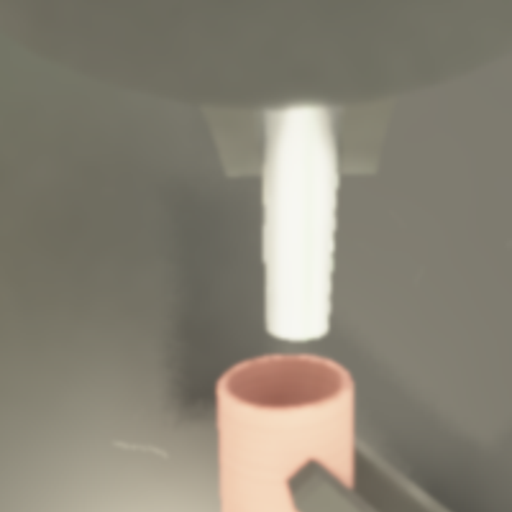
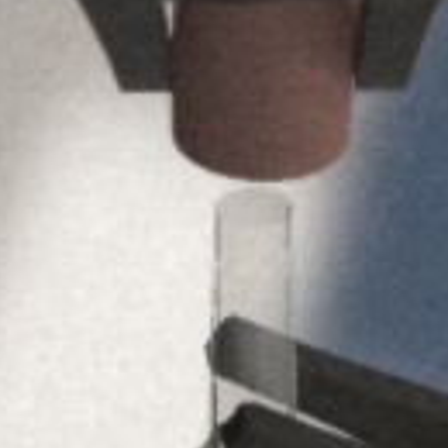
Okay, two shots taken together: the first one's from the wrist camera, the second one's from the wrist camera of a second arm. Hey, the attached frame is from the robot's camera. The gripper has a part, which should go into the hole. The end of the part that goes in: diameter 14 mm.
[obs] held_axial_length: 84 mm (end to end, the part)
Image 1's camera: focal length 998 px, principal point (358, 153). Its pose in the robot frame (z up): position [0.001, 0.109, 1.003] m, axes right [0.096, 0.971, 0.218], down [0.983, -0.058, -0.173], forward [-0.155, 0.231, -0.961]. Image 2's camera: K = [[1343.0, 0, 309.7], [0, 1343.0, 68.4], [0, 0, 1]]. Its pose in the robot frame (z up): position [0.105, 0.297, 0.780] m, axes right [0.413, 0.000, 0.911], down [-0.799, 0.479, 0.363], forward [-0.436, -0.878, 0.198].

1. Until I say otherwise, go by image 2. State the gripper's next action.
It's lined up and straight, so guide it straight in.
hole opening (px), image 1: (285, 381)
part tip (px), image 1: (297, 326)
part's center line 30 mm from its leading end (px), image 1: (300, 170)
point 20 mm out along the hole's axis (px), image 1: (282, 279)
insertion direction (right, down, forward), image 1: [0.01, 0.98, 0.21]
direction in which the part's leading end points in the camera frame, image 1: [-0.03, 0.97, 0.23]
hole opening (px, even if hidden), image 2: (260, 135)
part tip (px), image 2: (253, 206)
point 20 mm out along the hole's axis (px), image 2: (255, 251)
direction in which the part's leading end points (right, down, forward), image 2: [0.02, -0.89, -0.45]
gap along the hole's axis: 10.3 mm
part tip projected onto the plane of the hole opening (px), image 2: (256, 145)
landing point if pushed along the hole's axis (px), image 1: (298, 378)

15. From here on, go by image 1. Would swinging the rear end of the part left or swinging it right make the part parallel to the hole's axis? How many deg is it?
left, 2.1 degrees

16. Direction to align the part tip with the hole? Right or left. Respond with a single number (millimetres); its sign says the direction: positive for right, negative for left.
-2.5

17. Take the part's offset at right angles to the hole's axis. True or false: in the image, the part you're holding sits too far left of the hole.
False
